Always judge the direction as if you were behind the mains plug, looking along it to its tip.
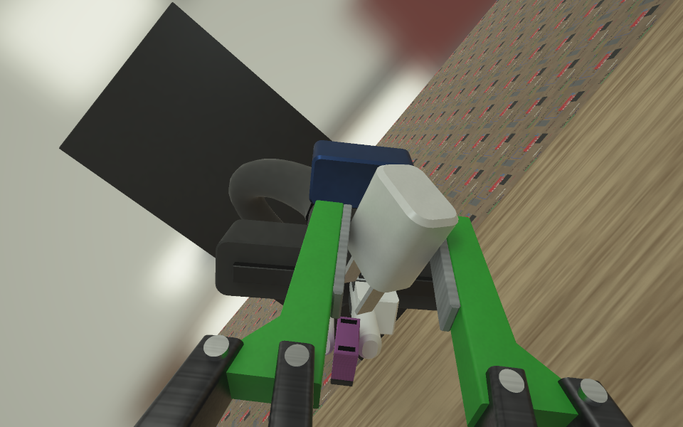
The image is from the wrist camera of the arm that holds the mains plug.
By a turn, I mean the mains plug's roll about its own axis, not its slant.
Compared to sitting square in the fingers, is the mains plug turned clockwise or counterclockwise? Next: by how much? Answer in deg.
30.9° counterclockwise
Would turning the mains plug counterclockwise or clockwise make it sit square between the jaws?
Clockwise
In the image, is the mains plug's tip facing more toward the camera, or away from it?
Away
